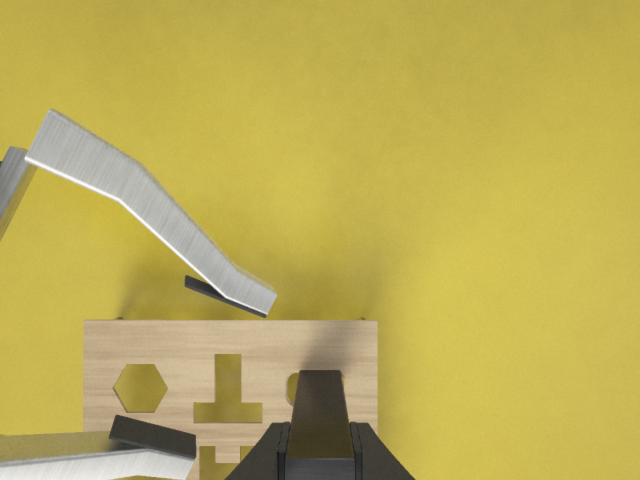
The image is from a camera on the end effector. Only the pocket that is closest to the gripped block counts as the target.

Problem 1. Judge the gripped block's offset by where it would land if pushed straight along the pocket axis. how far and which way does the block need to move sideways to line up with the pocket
1.8 mm left
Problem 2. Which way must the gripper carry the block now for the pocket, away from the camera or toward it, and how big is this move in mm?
Away from the camera, 5.2 mm.
